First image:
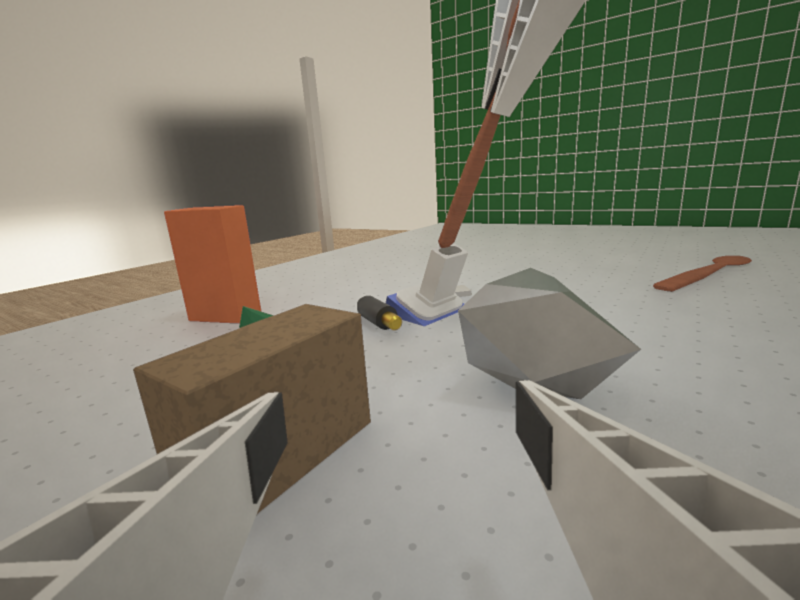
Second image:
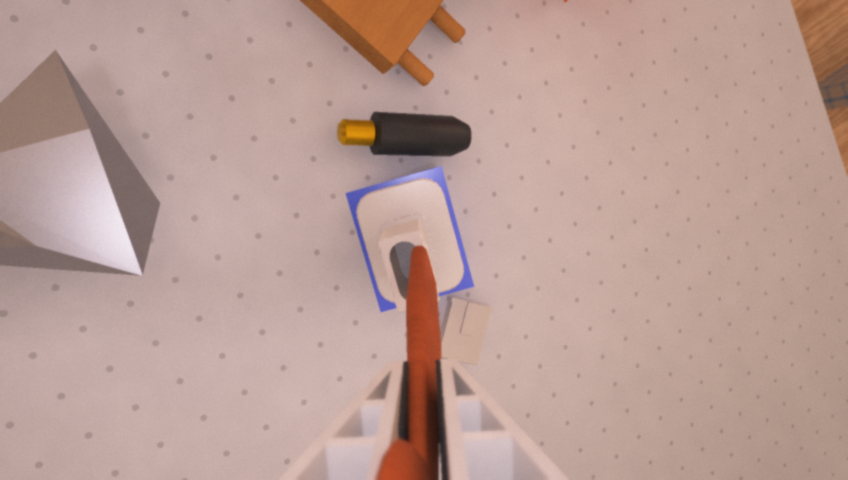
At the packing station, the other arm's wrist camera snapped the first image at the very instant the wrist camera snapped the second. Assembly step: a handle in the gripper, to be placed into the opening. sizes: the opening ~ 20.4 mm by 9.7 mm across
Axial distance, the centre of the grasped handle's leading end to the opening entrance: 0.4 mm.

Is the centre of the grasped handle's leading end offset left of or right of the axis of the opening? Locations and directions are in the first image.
left

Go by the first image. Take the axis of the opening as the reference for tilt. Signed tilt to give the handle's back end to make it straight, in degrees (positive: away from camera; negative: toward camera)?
-2°

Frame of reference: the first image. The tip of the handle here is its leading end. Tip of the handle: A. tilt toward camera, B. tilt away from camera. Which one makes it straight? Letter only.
B

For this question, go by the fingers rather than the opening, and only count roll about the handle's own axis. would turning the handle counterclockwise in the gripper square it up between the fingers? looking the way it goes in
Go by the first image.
no

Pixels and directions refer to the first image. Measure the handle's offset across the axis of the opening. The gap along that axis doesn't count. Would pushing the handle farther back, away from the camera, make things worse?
Yes

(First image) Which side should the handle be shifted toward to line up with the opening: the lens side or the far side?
the lens side

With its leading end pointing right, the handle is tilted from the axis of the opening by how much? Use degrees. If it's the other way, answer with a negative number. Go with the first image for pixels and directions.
-3

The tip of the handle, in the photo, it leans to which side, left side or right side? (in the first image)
left
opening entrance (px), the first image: (450, 250)
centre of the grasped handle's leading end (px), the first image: (444, 246)
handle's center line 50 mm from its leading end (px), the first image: (470, 176)
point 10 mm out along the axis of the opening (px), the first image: (454, 237)
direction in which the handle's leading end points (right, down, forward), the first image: [-0.27, 0.81, 0.52]
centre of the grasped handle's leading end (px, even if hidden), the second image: (423, 266)
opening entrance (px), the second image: (408, 271)
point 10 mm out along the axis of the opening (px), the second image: (408, 277)
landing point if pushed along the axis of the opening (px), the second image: (423, 265)
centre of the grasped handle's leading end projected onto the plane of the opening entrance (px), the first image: (444, 247)

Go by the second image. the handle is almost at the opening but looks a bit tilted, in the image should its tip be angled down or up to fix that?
its tip should be angled down.

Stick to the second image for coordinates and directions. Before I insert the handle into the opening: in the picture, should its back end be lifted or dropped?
Lifted
